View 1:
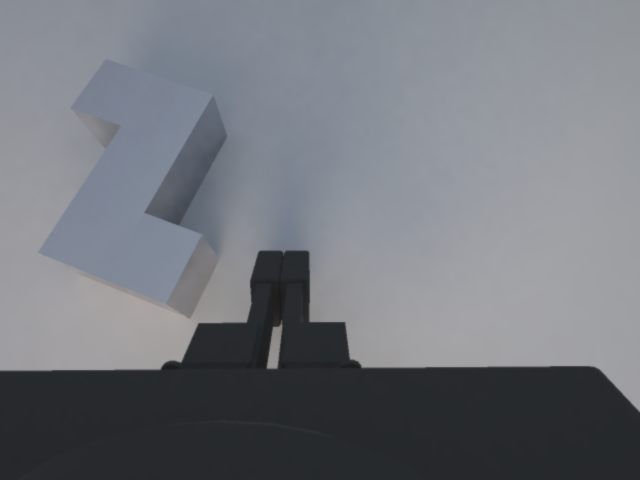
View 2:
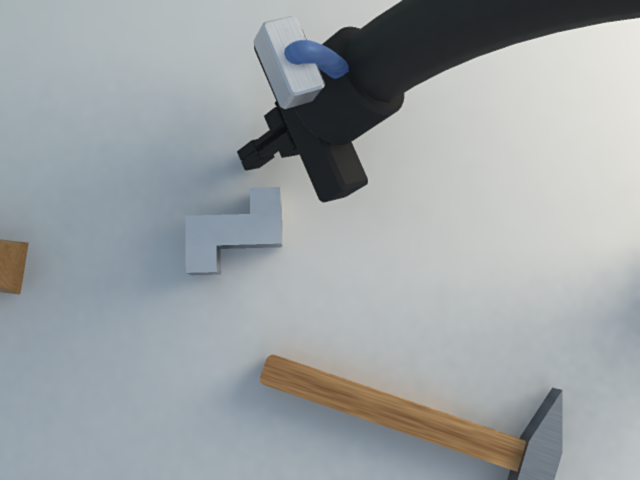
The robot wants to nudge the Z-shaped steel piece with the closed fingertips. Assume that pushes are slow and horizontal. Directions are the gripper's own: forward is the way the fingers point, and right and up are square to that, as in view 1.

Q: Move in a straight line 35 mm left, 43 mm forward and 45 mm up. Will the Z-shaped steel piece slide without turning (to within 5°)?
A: No.

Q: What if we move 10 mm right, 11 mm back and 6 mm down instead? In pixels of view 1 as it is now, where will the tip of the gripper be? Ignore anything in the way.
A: (313, 302)
